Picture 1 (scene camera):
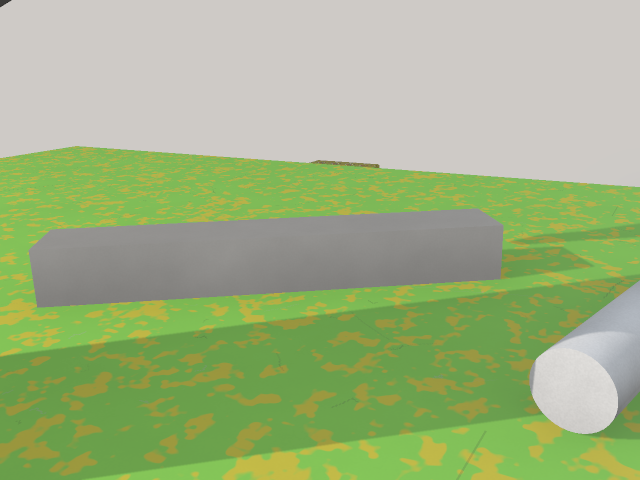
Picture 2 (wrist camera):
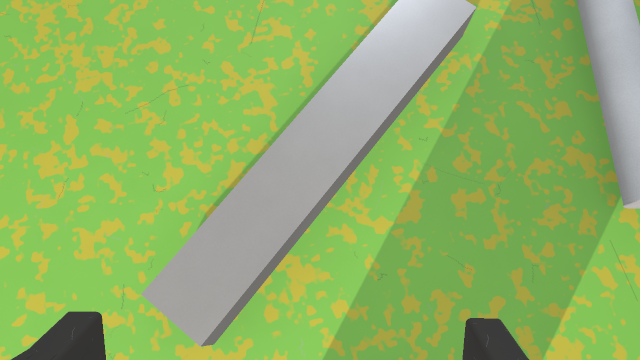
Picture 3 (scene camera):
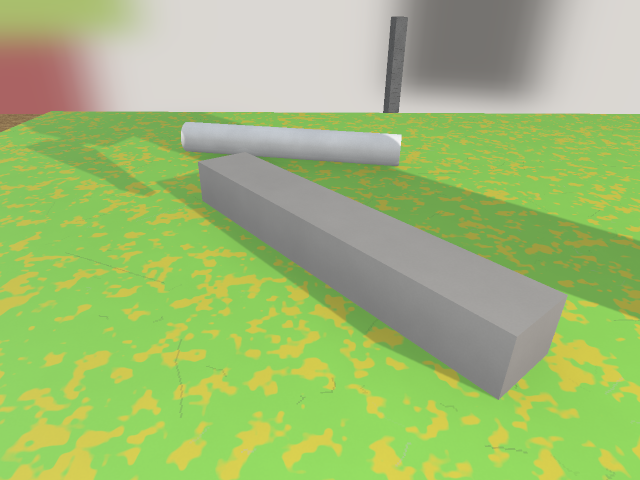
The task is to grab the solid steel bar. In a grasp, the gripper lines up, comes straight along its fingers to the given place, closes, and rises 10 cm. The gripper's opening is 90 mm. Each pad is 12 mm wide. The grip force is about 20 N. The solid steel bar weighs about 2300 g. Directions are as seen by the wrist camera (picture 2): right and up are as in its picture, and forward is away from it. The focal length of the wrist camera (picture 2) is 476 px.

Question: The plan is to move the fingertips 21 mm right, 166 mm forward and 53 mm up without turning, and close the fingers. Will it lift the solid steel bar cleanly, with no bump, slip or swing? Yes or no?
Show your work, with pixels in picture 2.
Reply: Open fingertips: (265, 158) and (415, 160)
Their height above the table: 3 mm
Way in: a finger hits the solid steel bar at (254, 183).
Answer: No

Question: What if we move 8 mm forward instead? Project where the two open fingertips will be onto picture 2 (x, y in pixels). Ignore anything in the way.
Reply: (118, 328) and (453, 333)

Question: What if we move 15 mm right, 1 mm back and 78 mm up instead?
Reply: (162, 27) and (524, 32)
